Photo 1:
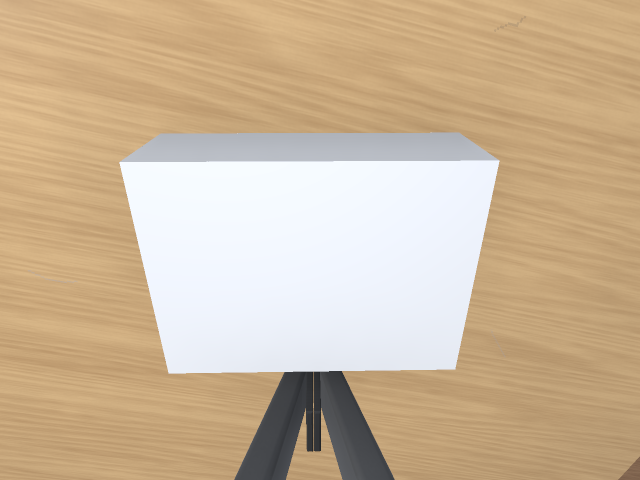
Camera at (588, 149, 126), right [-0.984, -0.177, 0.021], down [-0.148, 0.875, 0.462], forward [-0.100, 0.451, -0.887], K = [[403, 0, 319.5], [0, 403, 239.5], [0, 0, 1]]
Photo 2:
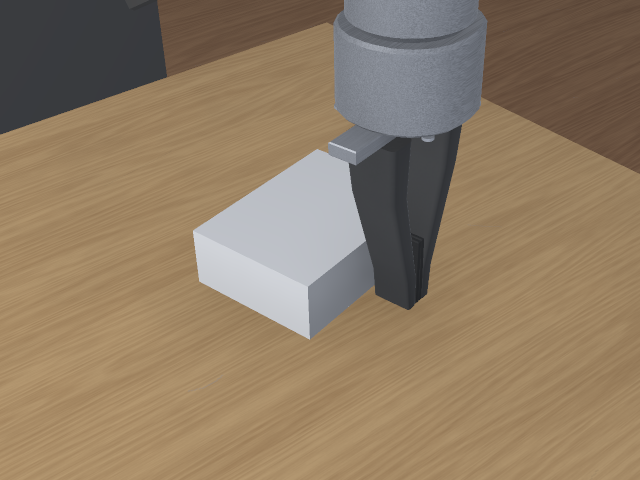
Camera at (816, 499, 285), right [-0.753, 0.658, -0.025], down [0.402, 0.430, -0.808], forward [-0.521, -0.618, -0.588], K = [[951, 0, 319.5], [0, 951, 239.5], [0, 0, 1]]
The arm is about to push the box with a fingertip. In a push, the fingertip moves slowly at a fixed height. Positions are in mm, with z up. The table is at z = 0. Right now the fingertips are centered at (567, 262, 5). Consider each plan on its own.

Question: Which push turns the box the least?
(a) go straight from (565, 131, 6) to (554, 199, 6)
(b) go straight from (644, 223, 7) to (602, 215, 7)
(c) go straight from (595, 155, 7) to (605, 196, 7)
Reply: (b)
